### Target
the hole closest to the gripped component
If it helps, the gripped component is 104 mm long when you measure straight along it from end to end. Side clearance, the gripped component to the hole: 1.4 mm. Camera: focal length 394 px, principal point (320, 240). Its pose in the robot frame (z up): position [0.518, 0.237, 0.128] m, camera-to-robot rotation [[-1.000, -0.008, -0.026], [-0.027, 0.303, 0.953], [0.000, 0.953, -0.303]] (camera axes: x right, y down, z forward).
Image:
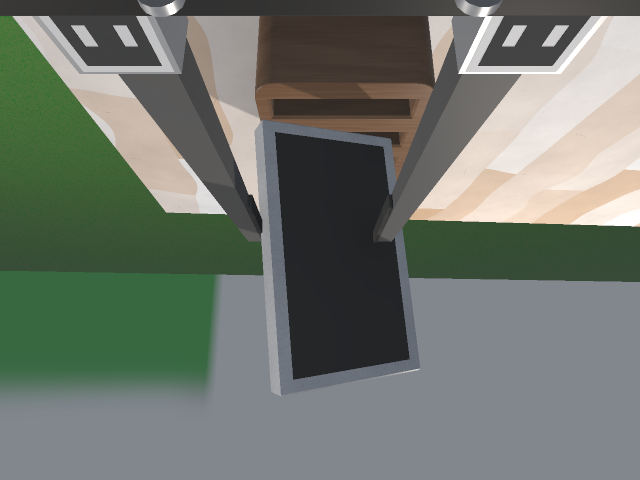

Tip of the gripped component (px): (326, 133)
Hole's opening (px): (342, 109)
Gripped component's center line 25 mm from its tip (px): (331, 188)
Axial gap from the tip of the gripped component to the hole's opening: 16 mm
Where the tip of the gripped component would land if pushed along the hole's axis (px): (326, 103)
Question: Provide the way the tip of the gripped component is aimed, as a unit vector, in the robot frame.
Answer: [0.09, -0.13, -0.99]
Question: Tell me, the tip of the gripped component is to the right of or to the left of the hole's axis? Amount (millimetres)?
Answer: 7 mm left
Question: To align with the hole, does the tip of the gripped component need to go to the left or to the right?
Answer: Right
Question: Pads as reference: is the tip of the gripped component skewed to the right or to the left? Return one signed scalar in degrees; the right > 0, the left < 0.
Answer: -5
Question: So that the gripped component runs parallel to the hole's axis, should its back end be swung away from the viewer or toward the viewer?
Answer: Toward
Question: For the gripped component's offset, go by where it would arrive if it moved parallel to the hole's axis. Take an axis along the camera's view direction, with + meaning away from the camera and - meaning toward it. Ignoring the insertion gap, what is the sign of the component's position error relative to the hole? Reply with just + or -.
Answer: -
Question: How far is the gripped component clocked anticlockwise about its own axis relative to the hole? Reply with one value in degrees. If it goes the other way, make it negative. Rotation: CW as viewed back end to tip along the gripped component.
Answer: -27
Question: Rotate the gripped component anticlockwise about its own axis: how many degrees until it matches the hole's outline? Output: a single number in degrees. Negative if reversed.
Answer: 27
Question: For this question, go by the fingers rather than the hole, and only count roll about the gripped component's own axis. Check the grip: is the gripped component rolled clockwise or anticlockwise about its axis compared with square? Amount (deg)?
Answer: 27° clockwise
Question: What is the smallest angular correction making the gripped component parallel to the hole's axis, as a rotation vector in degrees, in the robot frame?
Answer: [7, 5, 0]
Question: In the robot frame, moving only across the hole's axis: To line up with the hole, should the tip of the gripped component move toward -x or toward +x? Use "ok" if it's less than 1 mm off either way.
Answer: -x
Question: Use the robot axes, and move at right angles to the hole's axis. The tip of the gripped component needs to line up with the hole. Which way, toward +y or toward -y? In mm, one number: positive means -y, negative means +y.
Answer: -4
